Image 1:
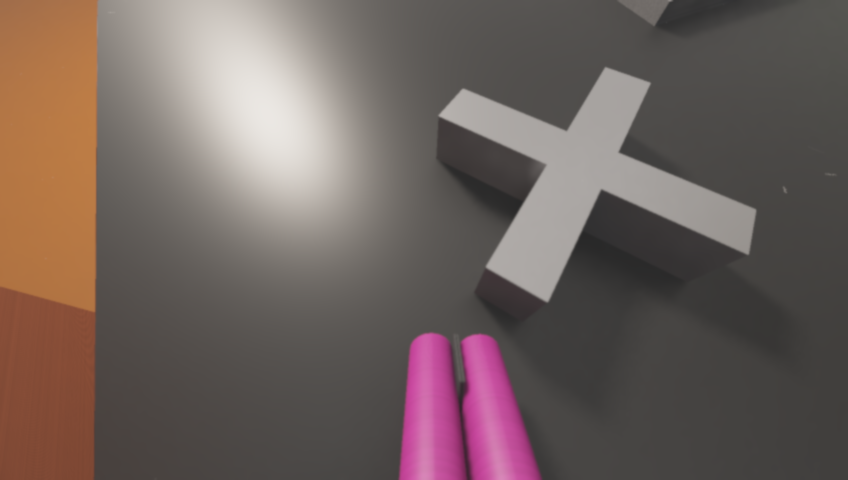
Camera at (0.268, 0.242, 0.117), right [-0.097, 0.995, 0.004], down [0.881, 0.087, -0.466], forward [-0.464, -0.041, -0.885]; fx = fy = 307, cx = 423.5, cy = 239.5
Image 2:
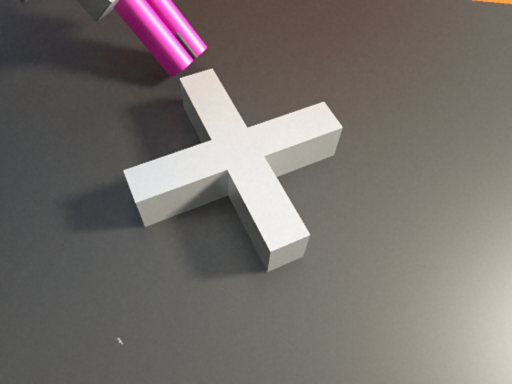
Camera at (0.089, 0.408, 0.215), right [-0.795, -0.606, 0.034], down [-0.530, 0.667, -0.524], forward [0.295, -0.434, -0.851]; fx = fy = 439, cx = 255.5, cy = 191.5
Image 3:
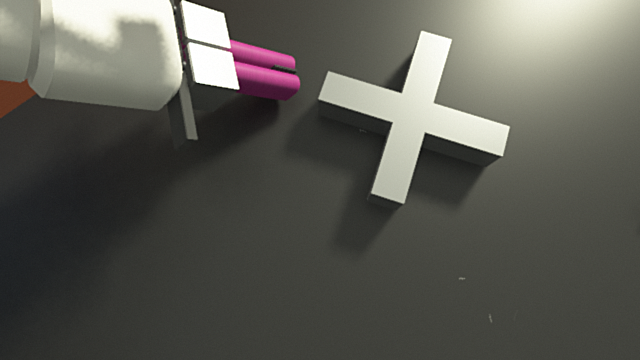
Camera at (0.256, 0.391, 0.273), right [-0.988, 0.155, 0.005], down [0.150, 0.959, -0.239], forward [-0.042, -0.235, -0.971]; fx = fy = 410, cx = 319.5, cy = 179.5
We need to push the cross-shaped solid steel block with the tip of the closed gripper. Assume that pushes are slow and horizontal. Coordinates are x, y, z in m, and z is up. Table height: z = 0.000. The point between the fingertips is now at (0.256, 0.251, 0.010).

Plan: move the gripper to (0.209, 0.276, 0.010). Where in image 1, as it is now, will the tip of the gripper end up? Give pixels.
(523, 242)

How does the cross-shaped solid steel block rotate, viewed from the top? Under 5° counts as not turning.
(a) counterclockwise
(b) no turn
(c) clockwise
b

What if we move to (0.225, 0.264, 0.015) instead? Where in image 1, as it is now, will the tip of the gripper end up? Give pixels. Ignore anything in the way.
(496, 272)

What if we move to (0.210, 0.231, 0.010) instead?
(409, 234)

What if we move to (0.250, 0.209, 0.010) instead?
(330, 329)

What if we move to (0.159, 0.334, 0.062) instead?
(750, 37)
